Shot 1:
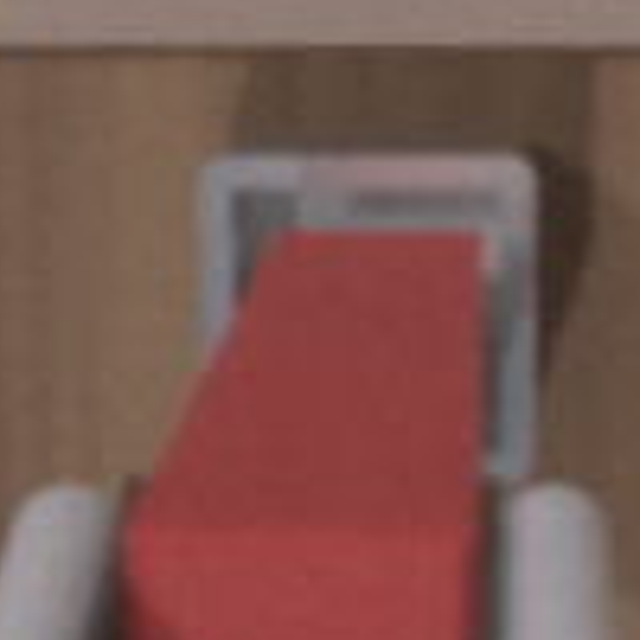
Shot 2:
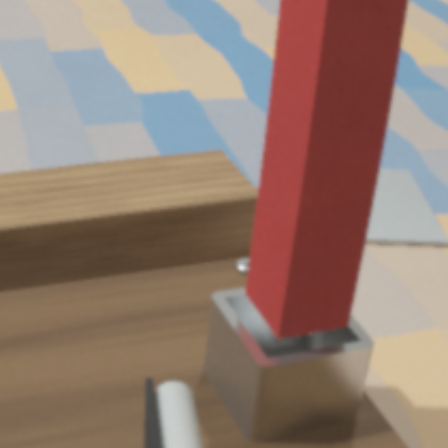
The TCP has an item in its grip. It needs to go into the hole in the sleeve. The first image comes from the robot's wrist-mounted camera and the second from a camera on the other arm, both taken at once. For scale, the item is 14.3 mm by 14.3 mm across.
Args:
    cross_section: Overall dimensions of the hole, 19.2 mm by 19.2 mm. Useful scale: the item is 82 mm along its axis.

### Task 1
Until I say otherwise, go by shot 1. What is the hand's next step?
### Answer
It's lined up and straight, so push it straight in.
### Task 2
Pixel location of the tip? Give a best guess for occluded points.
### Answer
(381, 328)
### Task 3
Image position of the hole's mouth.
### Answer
(368, 321)
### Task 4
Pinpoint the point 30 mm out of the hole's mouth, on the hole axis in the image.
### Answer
(342, 411)
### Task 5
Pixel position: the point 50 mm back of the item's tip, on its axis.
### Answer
(343, 507)
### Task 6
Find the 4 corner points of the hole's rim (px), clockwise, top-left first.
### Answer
(231, 187), (502, 187), (502, 452), (236, 452)
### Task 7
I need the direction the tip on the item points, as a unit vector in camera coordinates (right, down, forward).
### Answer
[-0.01, -0.18, 0.98]
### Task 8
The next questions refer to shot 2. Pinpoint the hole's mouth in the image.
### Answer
(292, 318)
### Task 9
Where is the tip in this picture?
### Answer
(295, 312)
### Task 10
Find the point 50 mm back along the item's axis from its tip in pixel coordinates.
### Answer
(335, 54)
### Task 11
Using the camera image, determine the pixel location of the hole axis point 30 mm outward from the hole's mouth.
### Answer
(315, 173)
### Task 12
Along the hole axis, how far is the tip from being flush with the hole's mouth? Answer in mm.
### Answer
2.1 mm
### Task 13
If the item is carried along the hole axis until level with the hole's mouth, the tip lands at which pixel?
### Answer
(294, 322)
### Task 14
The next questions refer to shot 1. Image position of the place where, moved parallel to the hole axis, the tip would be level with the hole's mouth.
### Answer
(383, 323)
